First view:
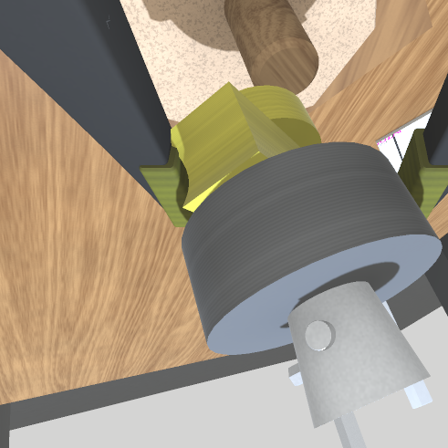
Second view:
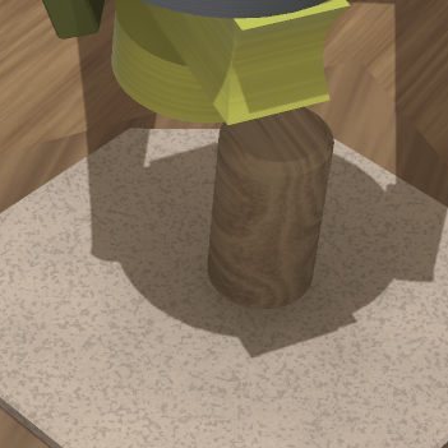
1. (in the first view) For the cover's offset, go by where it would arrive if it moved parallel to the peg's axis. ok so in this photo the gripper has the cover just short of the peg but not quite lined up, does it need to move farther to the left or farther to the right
farther to the right

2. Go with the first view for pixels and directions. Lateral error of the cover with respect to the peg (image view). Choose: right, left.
Left

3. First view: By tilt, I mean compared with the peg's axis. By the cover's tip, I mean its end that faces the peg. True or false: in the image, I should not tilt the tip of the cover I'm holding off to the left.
True

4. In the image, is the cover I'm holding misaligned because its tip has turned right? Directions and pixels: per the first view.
No
